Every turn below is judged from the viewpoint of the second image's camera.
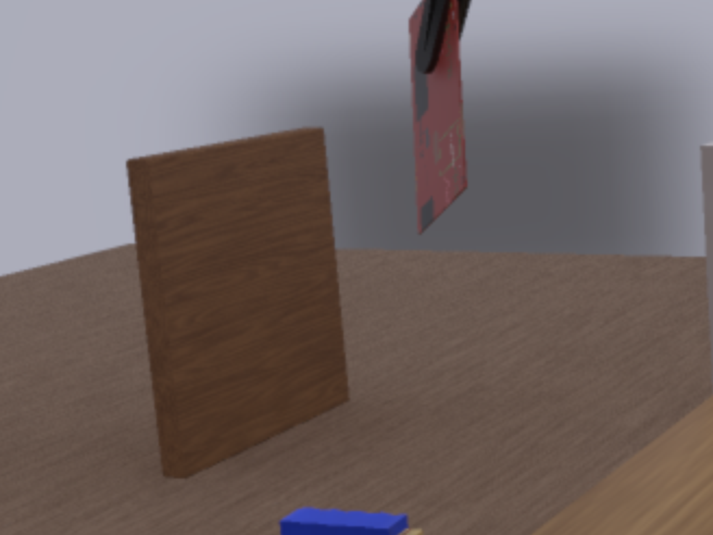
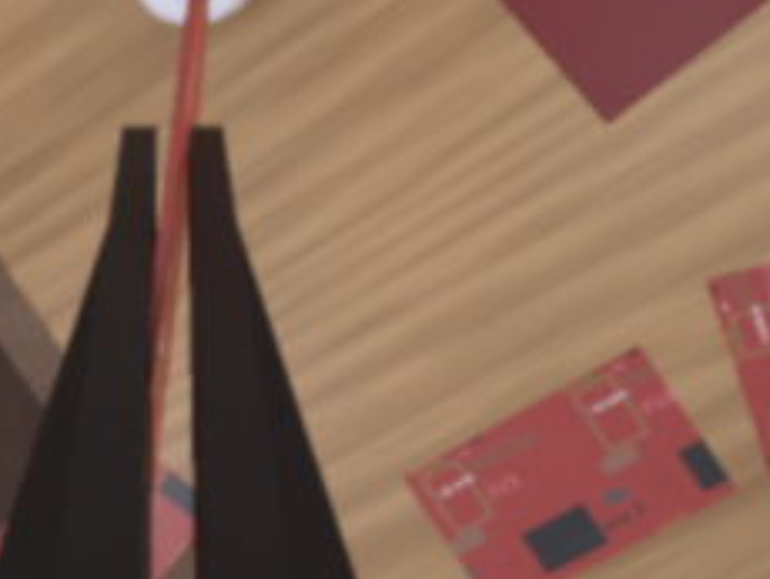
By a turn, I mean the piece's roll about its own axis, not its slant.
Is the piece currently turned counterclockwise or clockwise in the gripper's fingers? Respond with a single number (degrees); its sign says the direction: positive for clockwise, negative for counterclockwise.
7
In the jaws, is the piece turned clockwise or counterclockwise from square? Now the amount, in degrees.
7° clockwise
